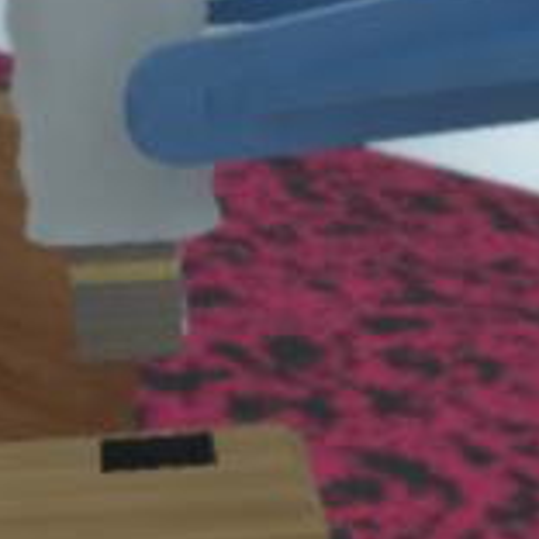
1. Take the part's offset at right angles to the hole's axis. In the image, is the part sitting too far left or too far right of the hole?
Left

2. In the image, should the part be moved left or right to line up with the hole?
Right

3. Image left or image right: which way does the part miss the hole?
Image left

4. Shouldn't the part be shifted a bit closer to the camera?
No

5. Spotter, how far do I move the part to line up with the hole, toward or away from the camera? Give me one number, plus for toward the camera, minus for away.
-2.3 mm

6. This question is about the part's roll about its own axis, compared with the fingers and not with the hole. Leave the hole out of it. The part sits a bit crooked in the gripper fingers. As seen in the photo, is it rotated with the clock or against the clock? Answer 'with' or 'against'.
with
